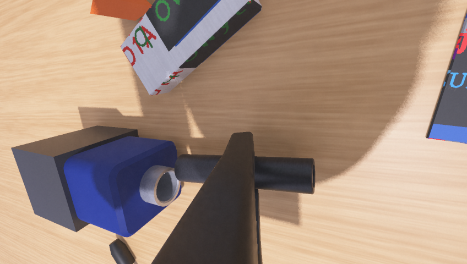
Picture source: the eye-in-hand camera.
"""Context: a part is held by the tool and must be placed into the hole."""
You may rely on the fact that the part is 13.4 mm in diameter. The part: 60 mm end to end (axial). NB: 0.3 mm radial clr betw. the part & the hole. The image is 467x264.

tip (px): [183, 167]
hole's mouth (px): [168, 186]
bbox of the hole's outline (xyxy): [157, 171, 177, 201]
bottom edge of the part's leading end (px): [180, 181]
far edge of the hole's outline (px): [177, 187]
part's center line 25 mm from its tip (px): [229, 170]
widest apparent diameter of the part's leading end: 28 px
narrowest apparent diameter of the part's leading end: 17 px
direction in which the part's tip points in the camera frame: [-0.91, 0.02, 0.42]
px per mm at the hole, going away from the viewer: 1.4
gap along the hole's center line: 3.0 mm
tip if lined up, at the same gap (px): [173, 187]
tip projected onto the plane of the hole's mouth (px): [178, 166]
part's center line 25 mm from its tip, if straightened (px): [229, 175]
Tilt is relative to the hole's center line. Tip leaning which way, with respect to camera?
Away from the camera.
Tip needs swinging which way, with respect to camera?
Toward the camera.
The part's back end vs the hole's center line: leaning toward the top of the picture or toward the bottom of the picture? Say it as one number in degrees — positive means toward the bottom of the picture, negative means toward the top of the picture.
-5
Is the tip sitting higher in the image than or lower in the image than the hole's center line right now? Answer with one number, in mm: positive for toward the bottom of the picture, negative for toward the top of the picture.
-10.2
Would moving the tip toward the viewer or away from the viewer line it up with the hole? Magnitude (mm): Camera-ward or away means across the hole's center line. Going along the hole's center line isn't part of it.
3.7 mm toward
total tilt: 5°
